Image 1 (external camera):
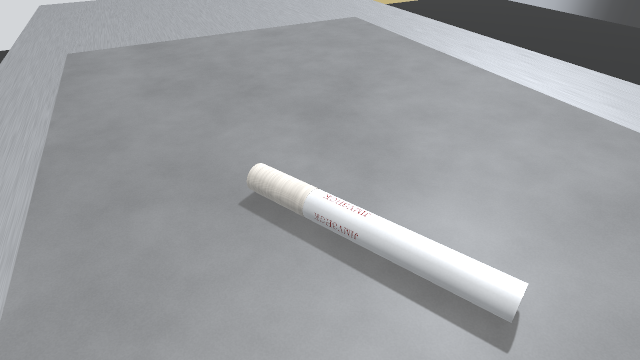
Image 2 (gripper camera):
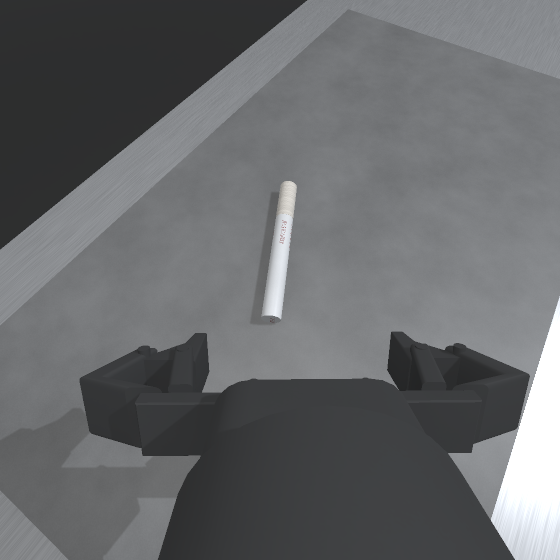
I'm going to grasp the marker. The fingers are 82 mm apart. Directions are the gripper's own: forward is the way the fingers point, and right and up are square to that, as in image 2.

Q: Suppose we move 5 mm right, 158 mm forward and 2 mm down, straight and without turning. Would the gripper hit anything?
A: Yes.

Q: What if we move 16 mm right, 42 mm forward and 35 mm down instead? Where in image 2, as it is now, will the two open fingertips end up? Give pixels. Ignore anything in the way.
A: [252, 370] and [388, 369]

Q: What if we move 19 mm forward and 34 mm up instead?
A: [211, 268] and [382, 267]

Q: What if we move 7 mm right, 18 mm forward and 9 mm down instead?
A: [229, 350] and [389, 349]

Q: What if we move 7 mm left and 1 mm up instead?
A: [191, 351] and [372, 350]
